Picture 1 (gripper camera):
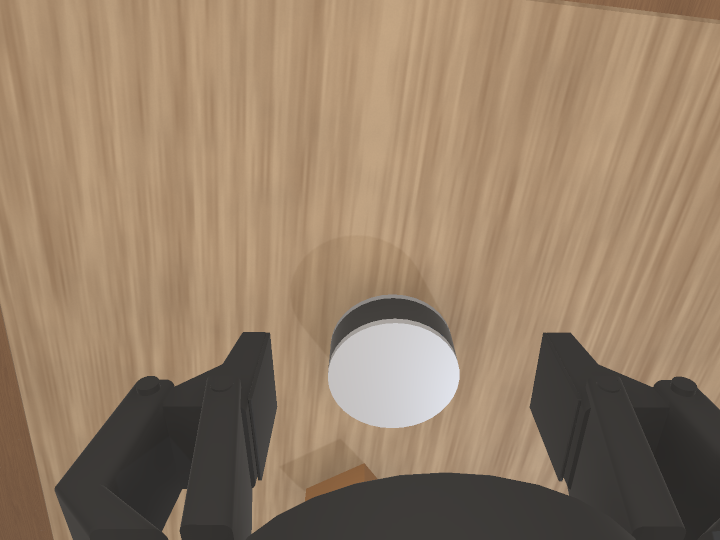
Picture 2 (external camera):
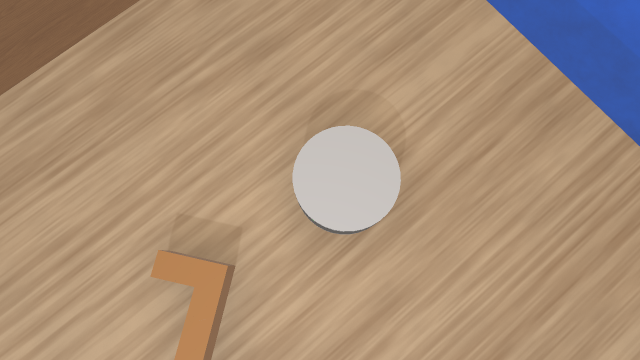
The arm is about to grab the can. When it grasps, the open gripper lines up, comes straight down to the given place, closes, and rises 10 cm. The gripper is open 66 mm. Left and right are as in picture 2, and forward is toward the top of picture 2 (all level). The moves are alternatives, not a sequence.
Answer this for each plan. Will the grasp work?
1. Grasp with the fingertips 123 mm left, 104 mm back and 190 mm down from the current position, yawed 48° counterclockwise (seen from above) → No.
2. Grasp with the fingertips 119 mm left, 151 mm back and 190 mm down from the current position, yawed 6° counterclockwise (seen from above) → No.
